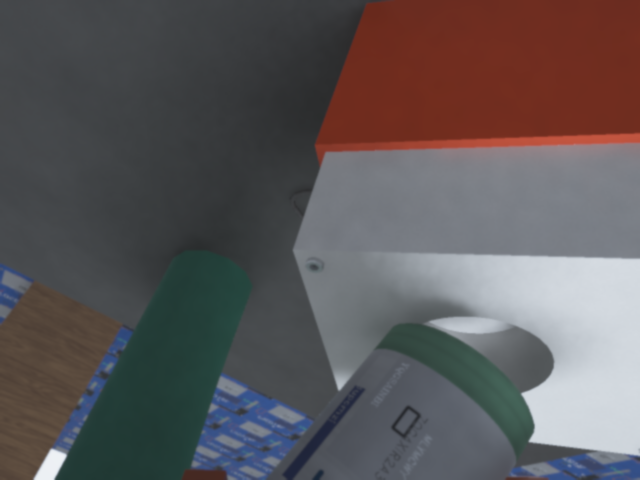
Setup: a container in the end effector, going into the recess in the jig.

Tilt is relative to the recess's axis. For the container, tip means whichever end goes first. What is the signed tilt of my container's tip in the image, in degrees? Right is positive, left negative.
30°

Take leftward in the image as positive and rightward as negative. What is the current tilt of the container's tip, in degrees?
-30°

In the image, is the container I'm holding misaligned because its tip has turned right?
Yes

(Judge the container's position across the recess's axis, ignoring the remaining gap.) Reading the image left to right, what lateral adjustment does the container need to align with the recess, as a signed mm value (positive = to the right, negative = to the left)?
+4 mm

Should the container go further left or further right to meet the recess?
right

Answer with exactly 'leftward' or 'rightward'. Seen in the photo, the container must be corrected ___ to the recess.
rightward

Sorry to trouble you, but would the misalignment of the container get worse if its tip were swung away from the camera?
No

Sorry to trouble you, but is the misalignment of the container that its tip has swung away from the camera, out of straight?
No

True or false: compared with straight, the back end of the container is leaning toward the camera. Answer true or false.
false

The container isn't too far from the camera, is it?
No, it isn't.
